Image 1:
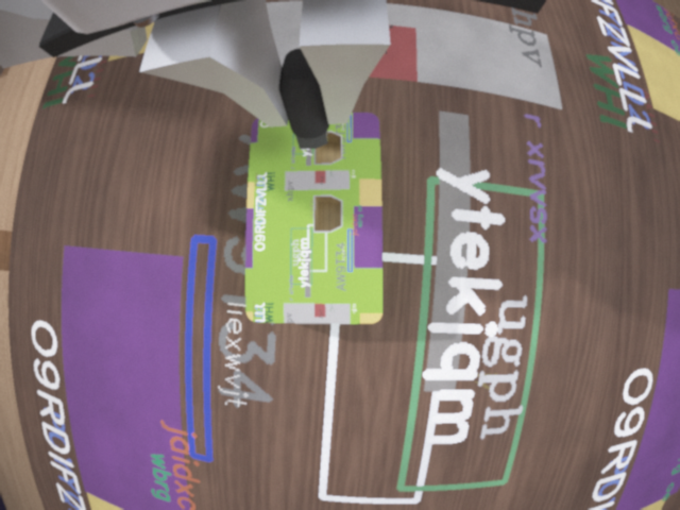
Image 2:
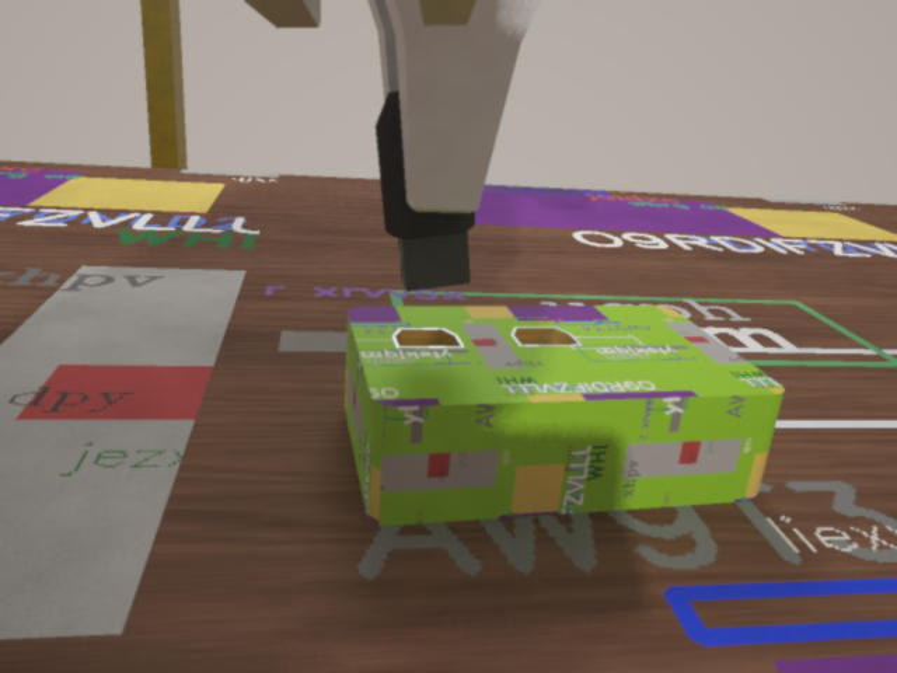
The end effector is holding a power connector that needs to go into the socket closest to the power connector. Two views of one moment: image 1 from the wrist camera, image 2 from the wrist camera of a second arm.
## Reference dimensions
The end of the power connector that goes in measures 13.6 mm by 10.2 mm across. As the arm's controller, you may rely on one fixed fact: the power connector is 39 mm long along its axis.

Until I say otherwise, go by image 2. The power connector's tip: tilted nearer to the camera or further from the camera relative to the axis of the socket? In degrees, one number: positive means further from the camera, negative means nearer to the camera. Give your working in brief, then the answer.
If it were straight, the power connector would be seen about 73° from end-on
It's seen about 71° from end-on
Its top leans 73 - 71 = 2° nearer to the camera, so its tip points further from the camera
So: 2
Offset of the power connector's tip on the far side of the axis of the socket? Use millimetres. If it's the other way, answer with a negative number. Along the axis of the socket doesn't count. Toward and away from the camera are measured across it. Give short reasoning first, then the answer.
Image 2: tip at [433, 280], socket at [426, 337]
Image 1: tip at [314, 133], socket at [328, 147]
Let g be the gap along the axis, d the offset away from image 2's camera, and s the offset to the right in image 2
s ≈ 0.9 mm
In image 2 it looks 12.4 mm out along the axis: 0.93 g + 0.37 d = 12.4
In image 1 it looks -4.2 mm across the axis (right is positive): 0.92 d - 0.39 s = -4.2
Solving: g = 15.0 mm, d = -4.2 mm
So: -4.2
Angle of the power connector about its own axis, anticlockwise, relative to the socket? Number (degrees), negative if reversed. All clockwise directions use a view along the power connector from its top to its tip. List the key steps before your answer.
Across its tip, its midline runs from [402, 284] to [464, 276]
Matched to the socket, that would run from [402, 284] to [464, 276]
So it's rolled about 0°
So: 0
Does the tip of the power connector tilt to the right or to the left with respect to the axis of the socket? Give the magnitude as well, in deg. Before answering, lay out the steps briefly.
Tip at [433, 280]
10 mm back along its center line: [430, 235]
If it were straight, that would be at [437, 234]
The difference has a component of 6.5 px to the left
At about 4.79 px/mm, that's 6.5 / 4.79 = 1.4 mm
Its top leans asin(1.4 / 10) = 8° that way, so its tip points to the right
So: right, 8 degrees
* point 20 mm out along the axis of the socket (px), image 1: [324, 127]
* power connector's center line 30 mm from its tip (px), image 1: [303, 82]
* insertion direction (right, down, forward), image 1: [0.04, 0.05, 1.00]
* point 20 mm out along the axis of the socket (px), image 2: [431, 252]
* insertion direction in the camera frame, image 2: [-0.07, 0.93, 0.36]
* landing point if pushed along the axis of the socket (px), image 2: [429, 345]
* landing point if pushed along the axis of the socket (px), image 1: [318, 147]
